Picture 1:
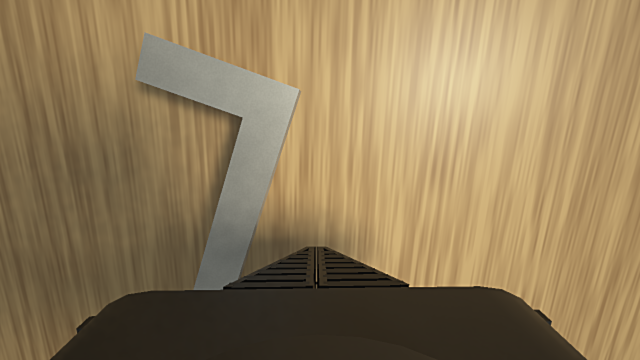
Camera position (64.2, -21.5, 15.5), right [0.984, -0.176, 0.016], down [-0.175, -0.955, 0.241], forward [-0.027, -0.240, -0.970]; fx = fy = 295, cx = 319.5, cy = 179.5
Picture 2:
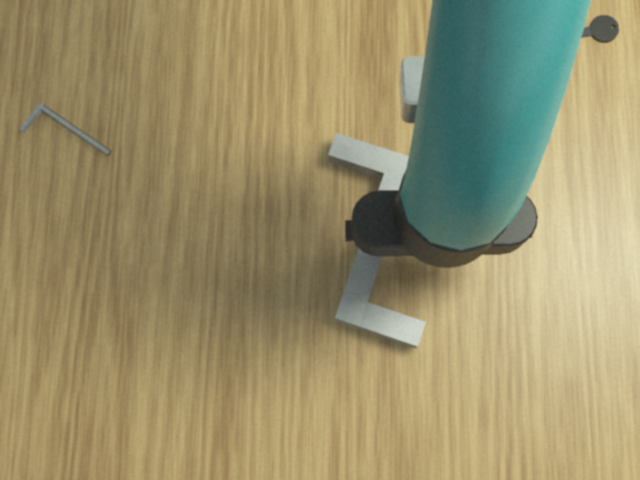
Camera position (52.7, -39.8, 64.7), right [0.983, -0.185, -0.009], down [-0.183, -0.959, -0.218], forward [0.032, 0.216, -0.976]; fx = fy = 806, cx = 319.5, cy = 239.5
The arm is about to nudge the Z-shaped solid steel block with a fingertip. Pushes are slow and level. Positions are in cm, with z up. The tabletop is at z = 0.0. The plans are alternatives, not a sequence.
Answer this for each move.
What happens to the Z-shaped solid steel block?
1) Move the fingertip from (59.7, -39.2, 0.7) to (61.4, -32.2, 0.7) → It slides, and turns counterclockwise by about 10° (seen from above).
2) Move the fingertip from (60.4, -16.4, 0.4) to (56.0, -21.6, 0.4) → It slides, and turns counterclockwise by about 20° (seen from above).
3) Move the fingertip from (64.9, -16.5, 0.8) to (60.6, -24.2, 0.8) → It slides along with almost no turn.
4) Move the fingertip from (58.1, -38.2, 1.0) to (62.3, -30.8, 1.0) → It slides, and turns counterclockwise by about 20° (seen from above).
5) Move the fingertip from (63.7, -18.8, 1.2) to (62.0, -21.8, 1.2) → It slides along with almost no turn.
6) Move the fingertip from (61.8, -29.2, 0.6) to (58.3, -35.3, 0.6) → It slides, and turns clockwise by about 10° (seen from above).
